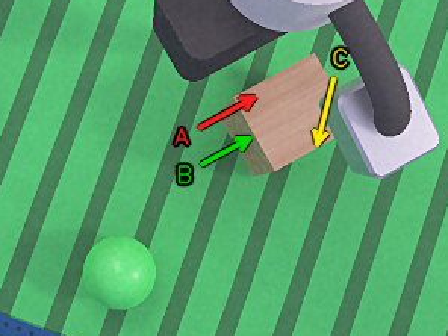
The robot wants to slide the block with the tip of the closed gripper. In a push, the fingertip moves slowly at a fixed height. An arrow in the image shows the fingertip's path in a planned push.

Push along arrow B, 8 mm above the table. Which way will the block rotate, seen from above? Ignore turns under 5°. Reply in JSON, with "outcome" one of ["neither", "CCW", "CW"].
{"outcome": "neither"}
